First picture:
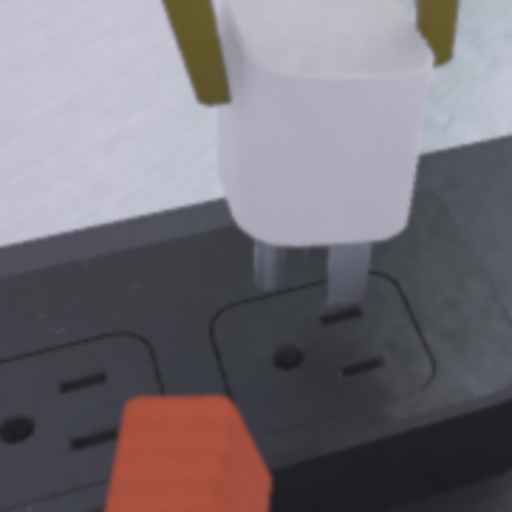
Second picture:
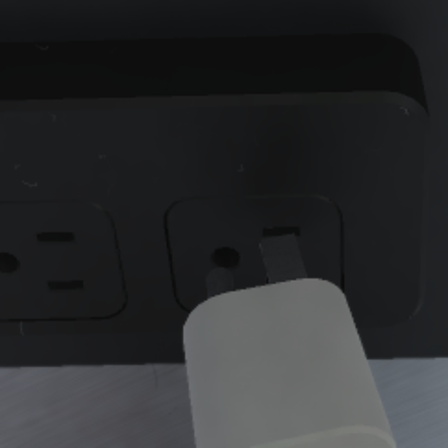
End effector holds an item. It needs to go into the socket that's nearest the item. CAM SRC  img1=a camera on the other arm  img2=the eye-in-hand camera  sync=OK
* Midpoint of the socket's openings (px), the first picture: [321, 347]
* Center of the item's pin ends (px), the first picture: [303, 280]
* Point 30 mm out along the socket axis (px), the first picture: [297, 213]
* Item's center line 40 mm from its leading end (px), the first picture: [324, 66]
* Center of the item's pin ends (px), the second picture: [250, 270]
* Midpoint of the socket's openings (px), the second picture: [256, 258]
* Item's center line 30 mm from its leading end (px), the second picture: [281, 406]
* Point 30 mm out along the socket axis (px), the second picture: [246, 389]
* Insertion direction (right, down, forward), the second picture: [0.00, -0.48, 0.88]
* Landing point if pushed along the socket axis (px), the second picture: [253, 232]
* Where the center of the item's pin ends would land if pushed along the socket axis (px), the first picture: [311, 321]
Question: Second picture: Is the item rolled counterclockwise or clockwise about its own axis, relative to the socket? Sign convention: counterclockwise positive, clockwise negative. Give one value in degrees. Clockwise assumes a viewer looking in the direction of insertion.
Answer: 0
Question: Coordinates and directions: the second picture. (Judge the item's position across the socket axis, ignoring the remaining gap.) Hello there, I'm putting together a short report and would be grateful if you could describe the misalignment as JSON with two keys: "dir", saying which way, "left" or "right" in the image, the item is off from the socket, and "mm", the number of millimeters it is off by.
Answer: {"dir": "left", "mm": 0.8}
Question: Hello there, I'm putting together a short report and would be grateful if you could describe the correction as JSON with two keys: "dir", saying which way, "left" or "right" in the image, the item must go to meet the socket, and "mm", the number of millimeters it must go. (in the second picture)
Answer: {"dir": "right", "mm": 0.8}
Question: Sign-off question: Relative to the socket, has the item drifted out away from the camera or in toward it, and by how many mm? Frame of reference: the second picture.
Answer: In toward the camera, 6.7 mm
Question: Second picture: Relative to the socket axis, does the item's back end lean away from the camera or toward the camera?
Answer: Toward
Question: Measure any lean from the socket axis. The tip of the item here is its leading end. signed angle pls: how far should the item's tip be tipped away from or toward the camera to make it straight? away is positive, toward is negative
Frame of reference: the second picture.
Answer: -3°
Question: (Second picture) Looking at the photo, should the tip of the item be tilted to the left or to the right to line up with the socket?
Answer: To the right.
